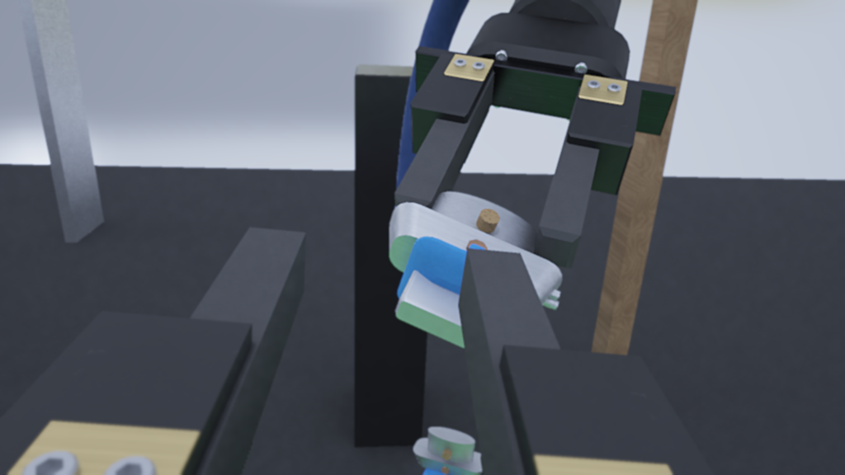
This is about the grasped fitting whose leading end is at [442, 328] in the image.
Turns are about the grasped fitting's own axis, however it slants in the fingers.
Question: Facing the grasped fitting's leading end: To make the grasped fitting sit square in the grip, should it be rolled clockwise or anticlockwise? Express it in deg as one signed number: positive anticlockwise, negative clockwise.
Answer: 14
